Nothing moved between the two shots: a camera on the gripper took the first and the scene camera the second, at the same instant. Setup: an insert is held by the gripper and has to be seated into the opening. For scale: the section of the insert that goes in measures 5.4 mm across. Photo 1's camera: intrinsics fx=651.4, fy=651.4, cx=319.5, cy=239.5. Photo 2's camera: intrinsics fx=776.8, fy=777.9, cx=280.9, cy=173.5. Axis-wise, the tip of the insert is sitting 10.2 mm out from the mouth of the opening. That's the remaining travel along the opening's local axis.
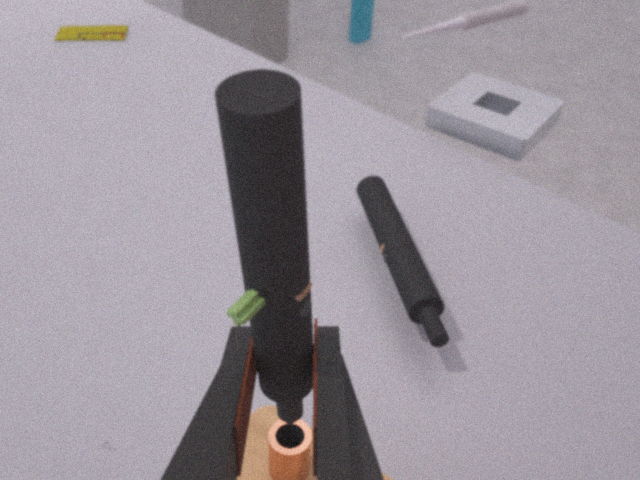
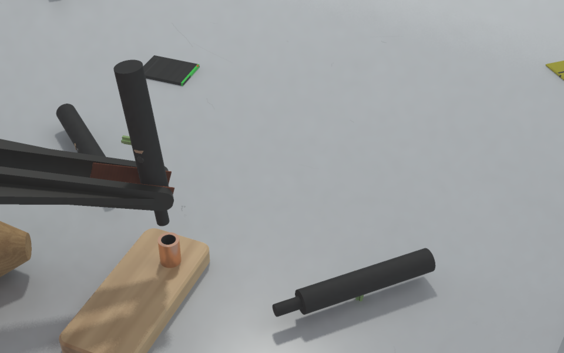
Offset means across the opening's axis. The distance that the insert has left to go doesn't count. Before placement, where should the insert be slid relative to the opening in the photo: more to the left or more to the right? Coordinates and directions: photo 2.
It should be slid more to the right.
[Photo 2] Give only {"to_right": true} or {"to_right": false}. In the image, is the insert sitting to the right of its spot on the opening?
{"to_right": false}
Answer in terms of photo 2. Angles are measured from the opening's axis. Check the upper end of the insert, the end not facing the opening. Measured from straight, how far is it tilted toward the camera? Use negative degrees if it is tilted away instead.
-3.7°
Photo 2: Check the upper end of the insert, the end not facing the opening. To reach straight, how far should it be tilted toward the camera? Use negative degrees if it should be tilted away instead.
3.7°
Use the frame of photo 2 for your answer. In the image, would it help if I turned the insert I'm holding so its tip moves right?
No
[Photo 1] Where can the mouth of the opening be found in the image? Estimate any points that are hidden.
(290, 435)
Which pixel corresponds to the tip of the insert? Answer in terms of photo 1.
(290, 411)
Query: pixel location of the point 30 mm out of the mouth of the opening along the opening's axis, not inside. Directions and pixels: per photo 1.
(292, 340)
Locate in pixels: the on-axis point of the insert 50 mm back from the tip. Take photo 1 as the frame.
(272, 230)
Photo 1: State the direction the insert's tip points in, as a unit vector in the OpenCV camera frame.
[0.02, 0.72, 0.69]
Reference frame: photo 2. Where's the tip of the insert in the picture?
(163, 222)
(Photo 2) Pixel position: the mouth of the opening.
(168, 239)
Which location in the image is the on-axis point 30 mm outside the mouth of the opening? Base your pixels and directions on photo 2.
(162, 185)
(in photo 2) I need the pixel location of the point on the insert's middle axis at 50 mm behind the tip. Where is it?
(140, 121)
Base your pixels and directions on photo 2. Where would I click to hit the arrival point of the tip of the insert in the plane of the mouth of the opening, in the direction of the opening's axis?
(165, 240)
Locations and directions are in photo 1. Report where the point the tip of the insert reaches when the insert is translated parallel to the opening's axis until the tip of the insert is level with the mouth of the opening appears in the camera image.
(289, 441)
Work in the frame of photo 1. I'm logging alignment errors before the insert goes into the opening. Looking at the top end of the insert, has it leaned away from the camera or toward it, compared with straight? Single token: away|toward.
toward
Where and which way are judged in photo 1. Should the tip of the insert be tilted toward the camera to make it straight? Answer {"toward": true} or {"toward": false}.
{"toward": true}
